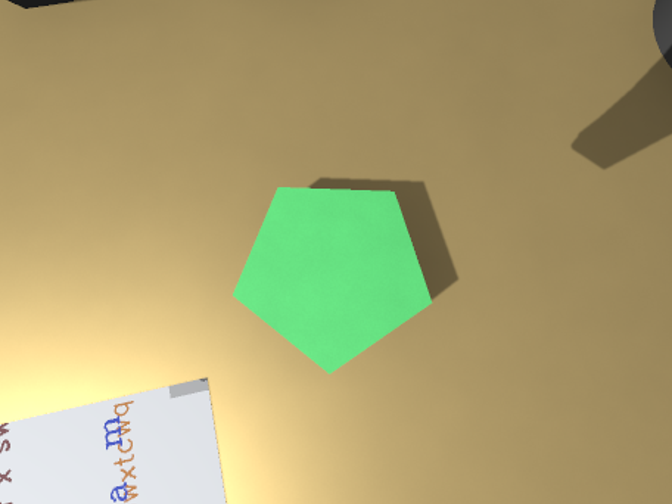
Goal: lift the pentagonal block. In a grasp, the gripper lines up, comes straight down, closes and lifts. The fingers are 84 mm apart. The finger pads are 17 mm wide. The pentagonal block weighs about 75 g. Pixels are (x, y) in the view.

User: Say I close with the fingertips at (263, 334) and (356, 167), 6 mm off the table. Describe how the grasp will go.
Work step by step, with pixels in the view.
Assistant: Way in: clear.
The fingers overlap it by 16 mm from their tips.
Width at the pads: 64 mm
Once gripped, the pads press on it about 20° from head-on.
Weight: about 75 g
Center of mass: (332, 272), 13 mm horizontally from the middle of where it's gripped
The pads can hold that.
Answer: It's held firmly, and lifts cleanly.
